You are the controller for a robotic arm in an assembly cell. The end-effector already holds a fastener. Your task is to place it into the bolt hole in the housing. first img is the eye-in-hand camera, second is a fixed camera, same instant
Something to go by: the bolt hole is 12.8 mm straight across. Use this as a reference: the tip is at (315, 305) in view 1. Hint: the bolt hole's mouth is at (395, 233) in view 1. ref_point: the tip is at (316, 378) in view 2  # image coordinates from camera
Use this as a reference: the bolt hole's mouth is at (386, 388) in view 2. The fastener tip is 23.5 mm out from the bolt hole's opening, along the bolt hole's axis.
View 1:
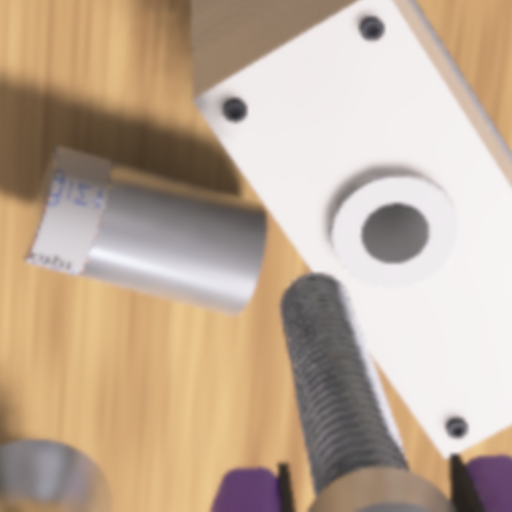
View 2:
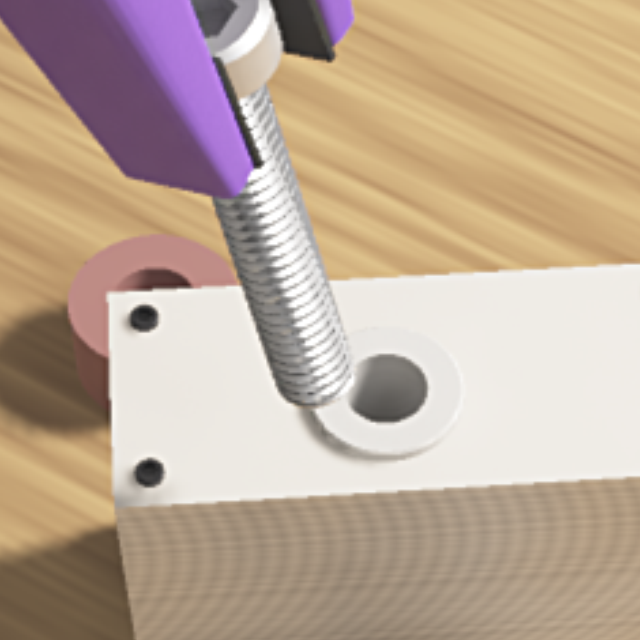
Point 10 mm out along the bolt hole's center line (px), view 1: (404, 264)
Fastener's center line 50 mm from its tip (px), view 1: (360, 475)
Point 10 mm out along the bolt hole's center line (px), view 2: (385, 350)
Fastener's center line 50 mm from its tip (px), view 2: (236, 136)
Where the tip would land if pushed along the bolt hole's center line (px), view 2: (321, 467)
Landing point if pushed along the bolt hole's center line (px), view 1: (302, 227)
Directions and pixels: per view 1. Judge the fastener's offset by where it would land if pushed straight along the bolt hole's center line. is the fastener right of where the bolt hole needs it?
no
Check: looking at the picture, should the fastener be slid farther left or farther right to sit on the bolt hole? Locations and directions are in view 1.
Farther right
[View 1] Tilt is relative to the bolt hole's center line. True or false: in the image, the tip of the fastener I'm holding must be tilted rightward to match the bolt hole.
True
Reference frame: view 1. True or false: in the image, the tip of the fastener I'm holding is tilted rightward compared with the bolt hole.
False
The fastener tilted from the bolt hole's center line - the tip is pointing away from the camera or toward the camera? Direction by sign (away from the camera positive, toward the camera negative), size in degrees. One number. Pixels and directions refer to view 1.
+11
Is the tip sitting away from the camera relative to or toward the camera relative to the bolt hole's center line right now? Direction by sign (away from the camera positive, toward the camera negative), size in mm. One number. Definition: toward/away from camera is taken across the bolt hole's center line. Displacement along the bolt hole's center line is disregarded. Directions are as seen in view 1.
-5.5
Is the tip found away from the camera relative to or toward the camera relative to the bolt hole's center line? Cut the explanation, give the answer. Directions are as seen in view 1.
Toward
